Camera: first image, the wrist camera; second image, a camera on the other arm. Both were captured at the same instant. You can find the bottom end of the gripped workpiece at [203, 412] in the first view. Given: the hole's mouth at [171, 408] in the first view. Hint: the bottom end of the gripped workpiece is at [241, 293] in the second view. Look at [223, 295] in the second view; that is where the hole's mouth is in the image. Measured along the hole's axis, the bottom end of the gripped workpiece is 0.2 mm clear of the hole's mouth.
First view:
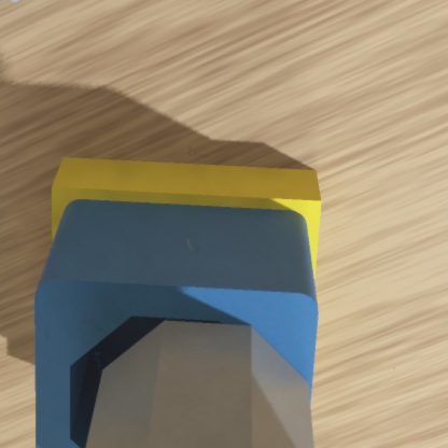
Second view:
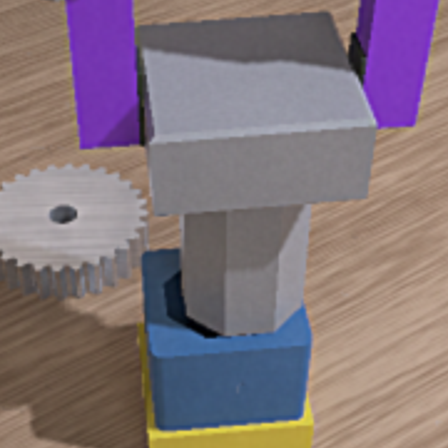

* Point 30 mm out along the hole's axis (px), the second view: [225, 186]
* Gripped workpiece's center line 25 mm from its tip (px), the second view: [243, 204]
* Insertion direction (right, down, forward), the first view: [0.06, -0.34, 0.94]
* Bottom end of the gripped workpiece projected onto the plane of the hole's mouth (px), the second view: [241, 294]
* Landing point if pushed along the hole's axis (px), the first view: [203, 411]
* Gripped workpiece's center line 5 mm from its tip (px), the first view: [201, 435]

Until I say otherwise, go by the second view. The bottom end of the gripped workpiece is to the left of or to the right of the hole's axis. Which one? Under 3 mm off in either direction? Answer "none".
Right

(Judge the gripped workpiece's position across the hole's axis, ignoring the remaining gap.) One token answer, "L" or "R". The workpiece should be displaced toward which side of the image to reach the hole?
L
